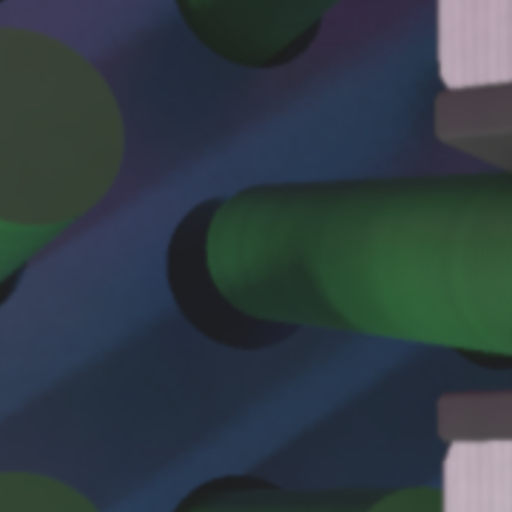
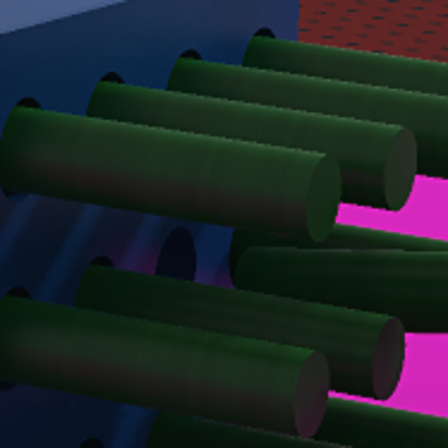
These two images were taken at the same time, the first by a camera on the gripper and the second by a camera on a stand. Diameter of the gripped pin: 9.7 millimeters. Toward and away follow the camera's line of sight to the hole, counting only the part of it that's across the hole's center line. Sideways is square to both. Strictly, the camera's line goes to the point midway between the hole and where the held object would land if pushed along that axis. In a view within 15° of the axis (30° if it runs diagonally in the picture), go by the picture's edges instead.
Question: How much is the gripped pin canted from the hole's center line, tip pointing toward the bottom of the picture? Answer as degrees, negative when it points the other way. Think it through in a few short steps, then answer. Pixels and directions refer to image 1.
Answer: Tip at x=272, y=252
30 mm back along its center line: x=472, y=261
If it were straight, that would be at x=438, y=175
The difference has a component of 92.7 px toward the bottom of the picture
At about 18.47 px/mm, that's 92.7 / 18.47 = 5.0 mm
Its back end leans asin(5.0 / 30) = 10° that way, so its tip points toward the top of the picture
Answer: -10
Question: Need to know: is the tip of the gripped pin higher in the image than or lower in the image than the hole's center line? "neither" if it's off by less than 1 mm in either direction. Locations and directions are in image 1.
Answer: neither
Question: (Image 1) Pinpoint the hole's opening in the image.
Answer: x=244, y=271
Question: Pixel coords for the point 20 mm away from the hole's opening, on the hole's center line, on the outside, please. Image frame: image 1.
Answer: x=331, y=232
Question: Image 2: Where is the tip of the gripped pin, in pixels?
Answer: x=252, y=287
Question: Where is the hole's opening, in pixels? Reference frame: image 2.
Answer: x=175, y=275
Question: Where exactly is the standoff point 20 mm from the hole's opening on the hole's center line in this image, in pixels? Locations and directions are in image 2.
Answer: x=326, y=302
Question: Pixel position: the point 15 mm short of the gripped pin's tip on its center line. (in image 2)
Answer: x=363, y=290
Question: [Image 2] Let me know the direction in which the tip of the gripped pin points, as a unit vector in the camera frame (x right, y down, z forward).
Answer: [-0.80, 0.06, 0.60]
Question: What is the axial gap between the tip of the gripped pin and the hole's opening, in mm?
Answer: 10.0
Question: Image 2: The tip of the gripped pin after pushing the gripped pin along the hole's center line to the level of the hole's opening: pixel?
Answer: x=178, y=274
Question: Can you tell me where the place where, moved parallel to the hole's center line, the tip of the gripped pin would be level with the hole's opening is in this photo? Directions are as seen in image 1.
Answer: x=233, y=270
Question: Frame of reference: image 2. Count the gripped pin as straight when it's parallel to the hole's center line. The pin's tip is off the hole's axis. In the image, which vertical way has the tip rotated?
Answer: Down
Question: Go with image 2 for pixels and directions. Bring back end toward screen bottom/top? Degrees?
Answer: Toward screen bottom, 7°
